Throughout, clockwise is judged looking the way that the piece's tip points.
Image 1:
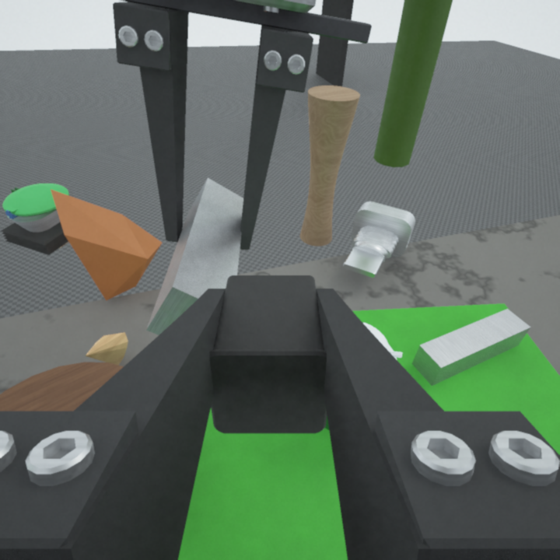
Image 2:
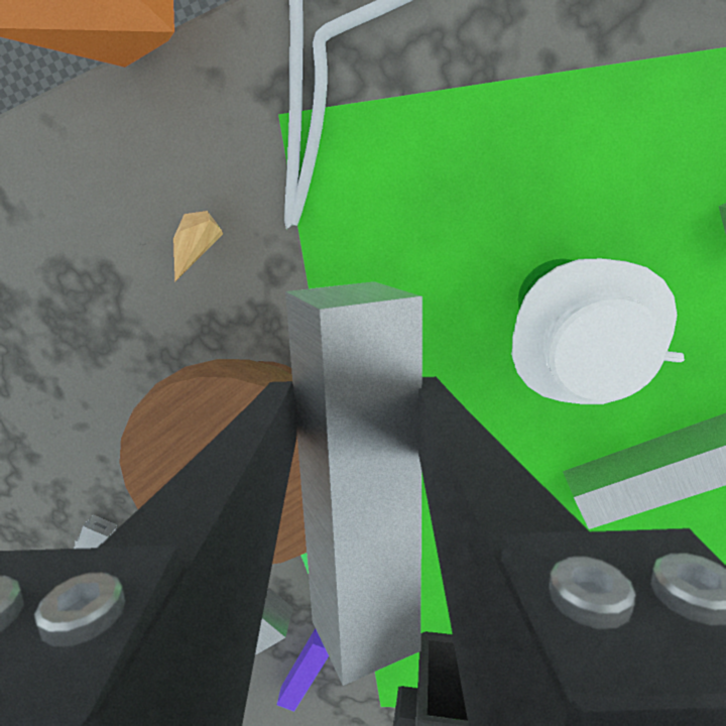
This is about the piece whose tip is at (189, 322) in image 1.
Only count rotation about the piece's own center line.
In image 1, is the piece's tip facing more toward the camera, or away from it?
toward
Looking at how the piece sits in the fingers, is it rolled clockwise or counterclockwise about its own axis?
counterclockwise
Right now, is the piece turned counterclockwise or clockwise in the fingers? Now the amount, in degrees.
counterclockwise, 24.5°
